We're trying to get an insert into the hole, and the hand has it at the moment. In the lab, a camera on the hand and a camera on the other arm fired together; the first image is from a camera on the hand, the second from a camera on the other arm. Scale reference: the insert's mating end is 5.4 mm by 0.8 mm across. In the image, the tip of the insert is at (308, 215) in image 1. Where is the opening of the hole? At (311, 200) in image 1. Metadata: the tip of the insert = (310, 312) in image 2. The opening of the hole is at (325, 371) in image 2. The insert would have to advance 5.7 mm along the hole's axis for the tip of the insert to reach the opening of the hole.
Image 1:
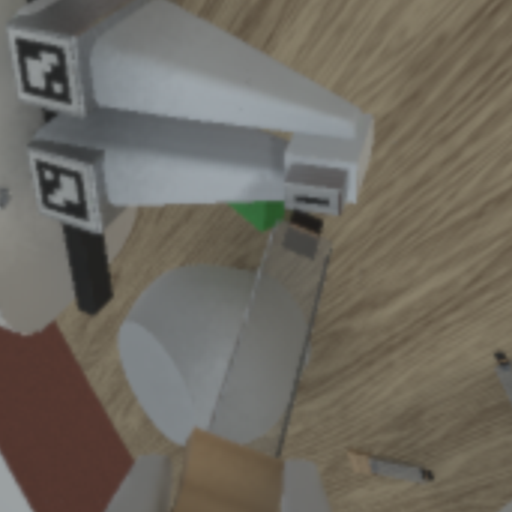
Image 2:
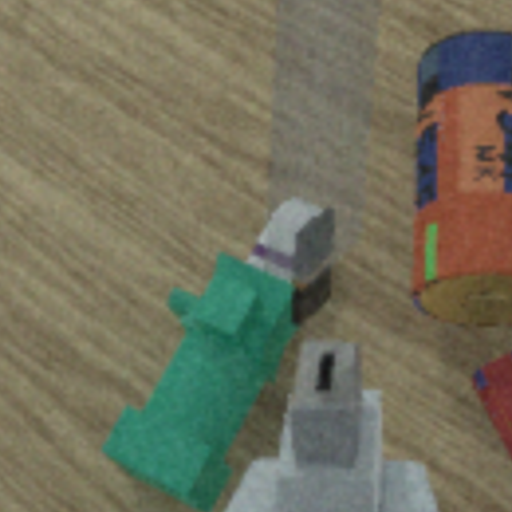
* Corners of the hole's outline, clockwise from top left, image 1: (295, 195), (329, 199), (328, 206), (295, 201)
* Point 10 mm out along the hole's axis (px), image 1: (298, 235)
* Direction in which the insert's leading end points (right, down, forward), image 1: [0.20, -0.61, 0.77]
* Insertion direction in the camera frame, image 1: [0.23, -0.52, 0.82]
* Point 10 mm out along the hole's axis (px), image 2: (319, 273)
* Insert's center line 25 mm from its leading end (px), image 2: (328, 30)
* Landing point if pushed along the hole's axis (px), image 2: (314, 366)
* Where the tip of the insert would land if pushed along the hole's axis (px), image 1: (315, 195)
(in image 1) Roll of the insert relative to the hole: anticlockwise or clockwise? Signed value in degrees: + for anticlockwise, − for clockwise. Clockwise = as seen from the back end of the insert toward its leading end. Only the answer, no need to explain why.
-22
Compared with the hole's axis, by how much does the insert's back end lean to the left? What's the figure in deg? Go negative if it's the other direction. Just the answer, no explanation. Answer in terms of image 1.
-3
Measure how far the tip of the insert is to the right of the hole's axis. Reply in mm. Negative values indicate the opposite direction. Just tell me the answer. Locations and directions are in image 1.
0
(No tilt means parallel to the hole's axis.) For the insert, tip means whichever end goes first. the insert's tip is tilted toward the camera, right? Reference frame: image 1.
yes
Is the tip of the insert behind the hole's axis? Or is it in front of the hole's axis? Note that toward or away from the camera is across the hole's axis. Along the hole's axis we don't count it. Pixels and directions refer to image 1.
In front
